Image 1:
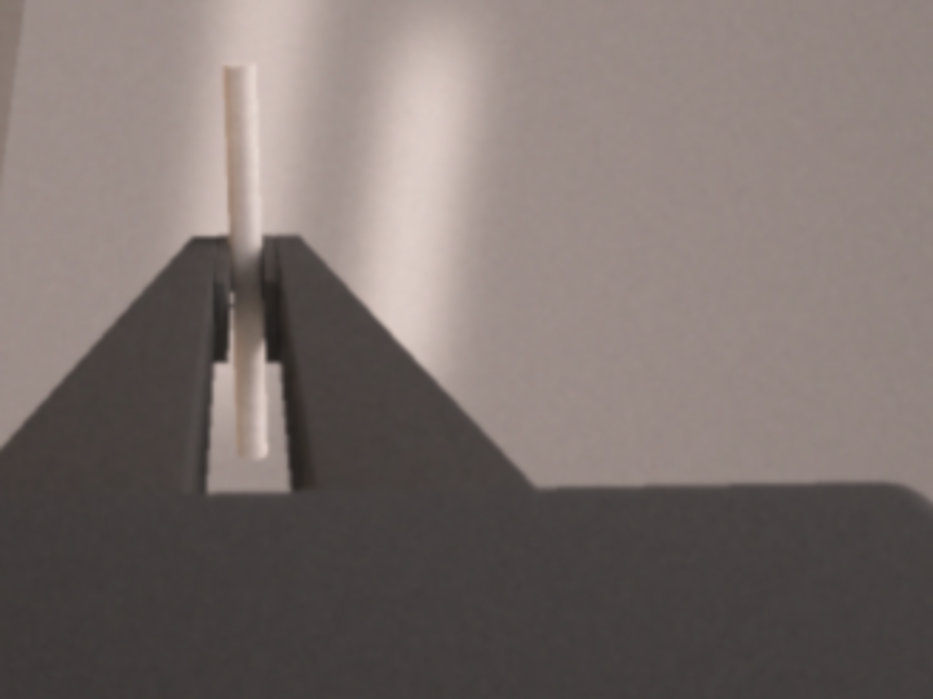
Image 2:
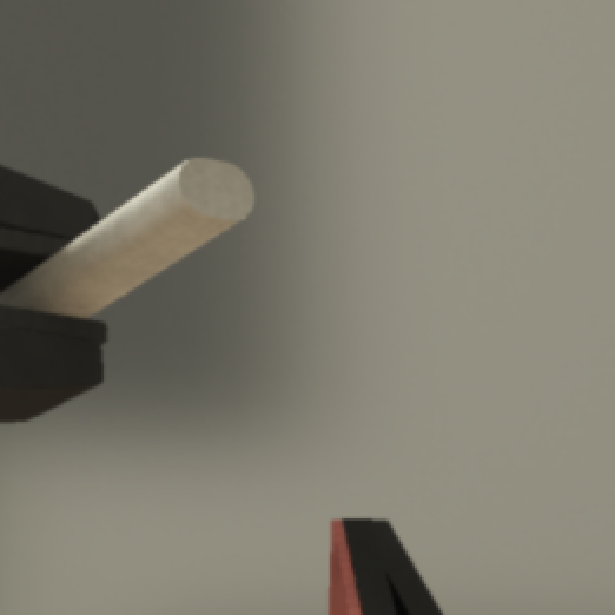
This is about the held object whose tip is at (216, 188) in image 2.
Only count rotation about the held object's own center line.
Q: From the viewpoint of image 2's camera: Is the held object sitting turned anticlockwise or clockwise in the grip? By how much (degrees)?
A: 1 deg anticlockwise
